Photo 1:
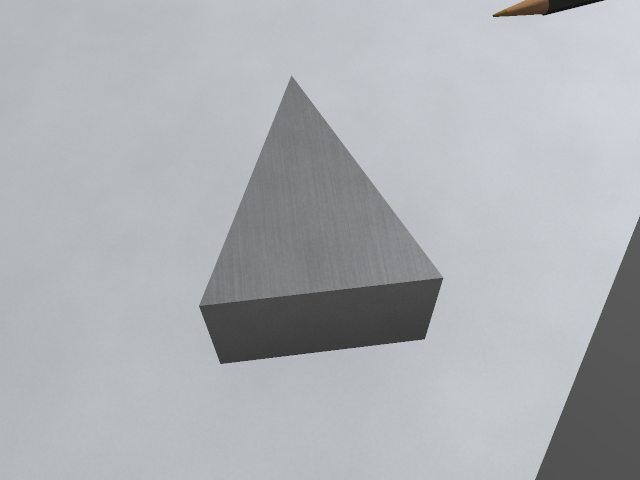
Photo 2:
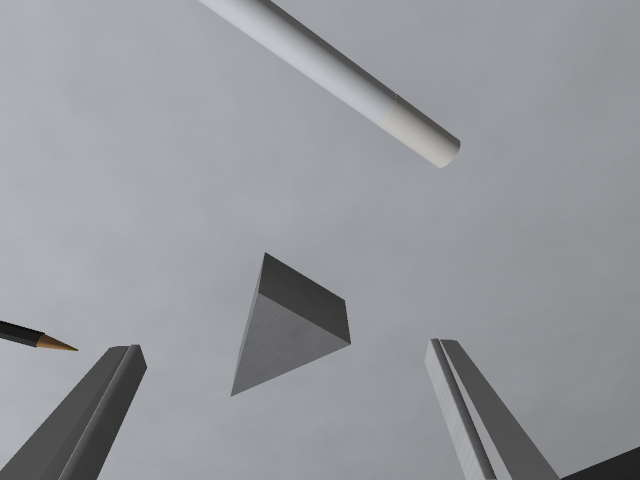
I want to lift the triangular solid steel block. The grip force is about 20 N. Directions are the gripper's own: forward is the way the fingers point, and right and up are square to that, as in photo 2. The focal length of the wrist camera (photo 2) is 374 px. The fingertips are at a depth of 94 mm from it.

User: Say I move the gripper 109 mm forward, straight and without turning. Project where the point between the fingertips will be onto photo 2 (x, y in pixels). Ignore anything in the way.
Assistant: [295, 186]

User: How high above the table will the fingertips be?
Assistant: 13 mm

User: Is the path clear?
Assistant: Yes

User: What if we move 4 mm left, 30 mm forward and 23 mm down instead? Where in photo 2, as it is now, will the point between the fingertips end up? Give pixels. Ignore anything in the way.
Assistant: [281, 333]

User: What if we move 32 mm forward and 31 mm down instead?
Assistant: [293, 344]

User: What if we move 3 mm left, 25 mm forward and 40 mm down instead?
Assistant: [285, 376]

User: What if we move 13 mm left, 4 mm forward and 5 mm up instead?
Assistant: [237, 329]

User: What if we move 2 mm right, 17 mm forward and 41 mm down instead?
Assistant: [299, 399]

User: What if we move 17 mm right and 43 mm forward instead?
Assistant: [340, 258]

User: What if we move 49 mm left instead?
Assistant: [89, 356]

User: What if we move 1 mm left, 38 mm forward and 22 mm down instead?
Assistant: [291, 314]
